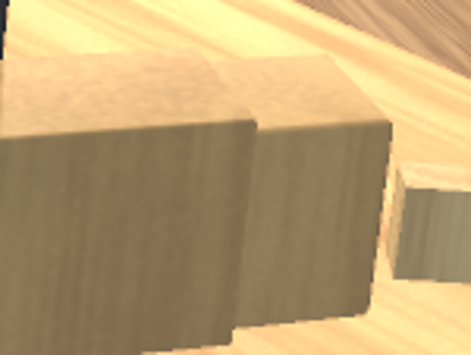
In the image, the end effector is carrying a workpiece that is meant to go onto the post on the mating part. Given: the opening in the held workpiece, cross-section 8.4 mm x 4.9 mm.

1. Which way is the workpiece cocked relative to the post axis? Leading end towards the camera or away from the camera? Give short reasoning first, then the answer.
If it were straight, the workpiece would be seen about 80° from end-on
It's seen about 66° from end-on
Its back end leans 80 - 66 = 14° towards the camera, so its leading end points away from the camera
Final answer: away
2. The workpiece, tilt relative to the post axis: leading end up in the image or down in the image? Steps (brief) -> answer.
Leading end at [347, 182]
20 mm back along its center line: [104, 202]
If it were straight, that would be at [90, 165]
The difference has a component of 35.8 px down in the image
At about 13.48 px/mm, that's 35.8 / 13.48 = 2.7 mm
Its back end leans asin(2.7 / 20) = 8° that way, so its leading end points up in the image
Final answer: up
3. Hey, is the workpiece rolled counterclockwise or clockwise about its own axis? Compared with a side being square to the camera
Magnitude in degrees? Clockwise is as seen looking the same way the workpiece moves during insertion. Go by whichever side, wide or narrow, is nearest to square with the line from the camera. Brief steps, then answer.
Across its leading end, its midline runs from [335, 277] to [360, 84]
Square to the camera, that would run from [358, 291] to [337, 74]
So it's rolled about 30° clockwise
Final answer: clockwise, 30 deg
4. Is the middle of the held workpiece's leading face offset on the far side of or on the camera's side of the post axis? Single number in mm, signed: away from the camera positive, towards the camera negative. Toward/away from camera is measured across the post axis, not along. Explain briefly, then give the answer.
Leading end at [347, 182], post at [395, 220]
Gap along the axis ≈ 3.7 mm
Pushed straight on, it lands at [394, 184]
Its miss has a component of 2.4 px away from the camera
Scale that way ≈ 2.4 px/mm
Offset = 2.4 / 2.4 = 1.0 mm
Final answer: 1.0
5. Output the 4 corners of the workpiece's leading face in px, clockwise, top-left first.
[326, 48], [396, 122], [369, 320], [303, 236]
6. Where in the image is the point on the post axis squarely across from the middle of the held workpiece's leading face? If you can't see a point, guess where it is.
[348, 217]
